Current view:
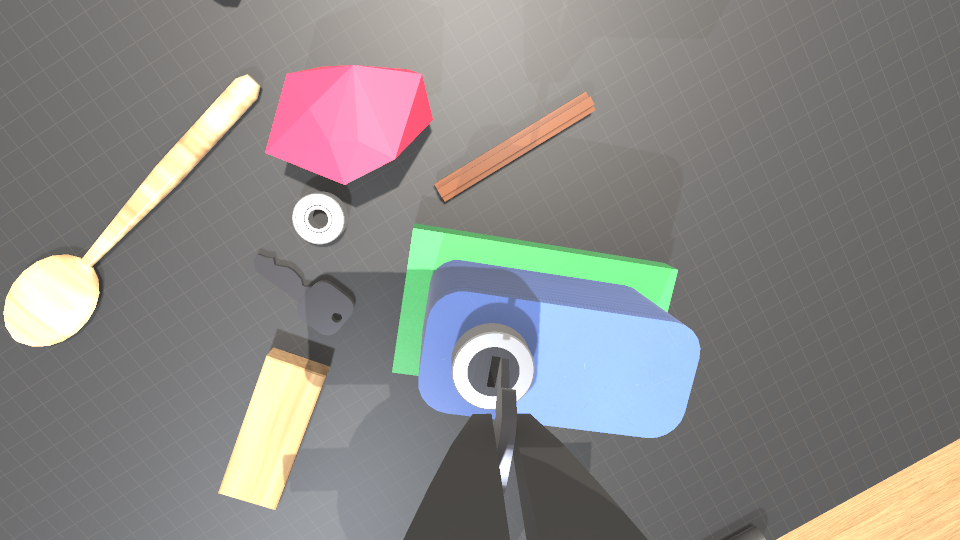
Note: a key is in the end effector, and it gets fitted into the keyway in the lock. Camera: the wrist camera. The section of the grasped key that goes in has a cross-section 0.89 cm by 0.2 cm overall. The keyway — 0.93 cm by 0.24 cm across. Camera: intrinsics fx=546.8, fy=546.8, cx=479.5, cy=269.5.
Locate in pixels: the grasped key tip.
[502, 368]
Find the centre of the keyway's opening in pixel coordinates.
[493, 371]
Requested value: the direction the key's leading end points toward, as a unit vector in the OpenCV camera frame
[0.04, -0.29, 0.96]
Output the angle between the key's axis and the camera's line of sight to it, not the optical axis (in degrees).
27.0
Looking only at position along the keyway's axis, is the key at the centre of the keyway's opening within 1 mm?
No
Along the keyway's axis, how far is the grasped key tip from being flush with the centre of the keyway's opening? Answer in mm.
8 mm
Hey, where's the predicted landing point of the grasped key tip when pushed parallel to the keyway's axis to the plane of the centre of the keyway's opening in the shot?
[499, 357]
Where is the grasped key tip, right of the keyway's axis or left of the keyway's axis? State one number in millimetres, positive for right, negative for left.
3
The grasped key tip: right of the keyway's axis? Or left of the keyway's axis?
Right
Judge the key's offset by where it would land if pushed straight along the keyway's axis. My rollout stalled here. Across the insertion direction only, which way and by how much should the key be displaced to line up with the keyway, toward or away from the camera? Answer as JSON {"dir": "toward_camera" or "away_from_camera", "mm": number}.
{"dir": "away_from_camera", "mm": 4}
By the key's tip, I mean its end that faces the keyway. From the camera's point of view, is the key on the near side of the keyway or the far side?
The near side.
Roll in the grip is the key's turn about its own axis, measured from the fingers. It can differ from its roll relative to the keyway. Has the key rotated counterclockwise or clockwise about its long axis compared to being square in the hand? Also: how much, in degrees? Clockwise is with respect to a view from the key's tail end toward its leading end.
7.7° clockwise
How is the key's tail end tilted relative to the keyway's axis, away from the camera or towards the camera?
Away
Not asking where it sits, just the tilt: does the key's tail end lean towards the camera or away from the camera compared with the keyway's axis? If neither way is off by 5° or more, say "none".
none
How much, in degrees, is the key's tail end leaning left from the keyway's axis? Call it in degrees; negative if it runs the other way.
7.4
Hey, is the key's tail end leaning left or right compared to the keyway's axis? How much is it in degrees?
7.4° left
